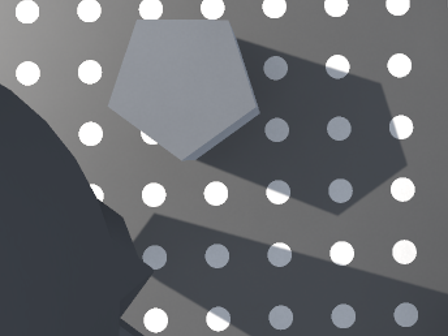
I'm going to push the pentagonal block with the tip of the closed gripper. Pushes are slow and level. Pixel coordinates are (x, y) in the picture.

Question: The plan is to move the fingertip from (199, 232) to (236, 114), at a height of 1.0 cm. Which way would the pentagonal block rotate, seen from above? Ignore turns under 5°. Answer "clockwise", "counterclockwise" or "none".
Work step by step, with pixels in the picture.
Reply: In the picture, it goes mostly up.
The center of mass is at (189, 87).
The push's line passes right of the center of mass.
Pushing up, right of the center of mass, turns it counterclockwise.
Answer: counterclockwise
